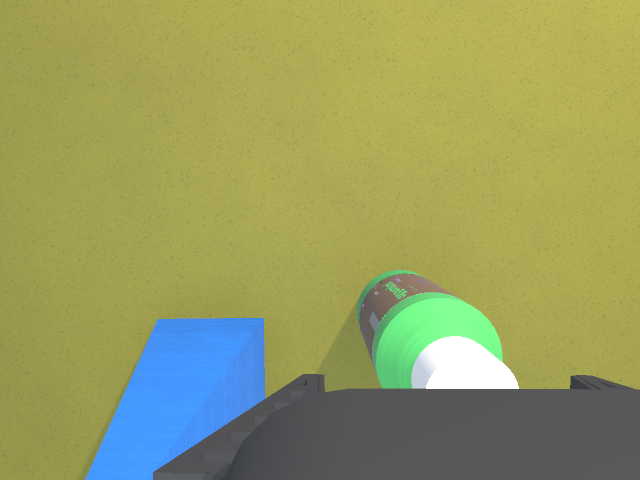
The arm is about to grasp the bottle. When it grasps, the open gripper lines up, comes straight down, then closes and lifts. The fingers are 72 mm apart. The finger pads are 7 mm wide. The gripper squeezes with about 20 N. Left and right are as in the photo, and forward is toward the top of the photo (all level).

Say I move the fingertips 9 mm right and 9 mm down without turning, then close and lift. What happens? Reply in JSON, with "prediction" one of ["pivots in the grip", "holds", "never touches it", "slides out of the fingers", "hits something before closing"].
{"prediction": "holds"}

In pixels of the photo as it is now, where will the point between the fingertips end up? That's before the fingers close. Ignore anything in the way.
[465, 376]

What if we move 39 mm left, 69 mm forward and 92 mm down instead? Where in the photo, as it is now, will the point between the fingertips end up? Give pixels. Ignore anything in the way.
[315, 176]

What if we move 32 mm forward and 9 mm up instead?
[460, 282]
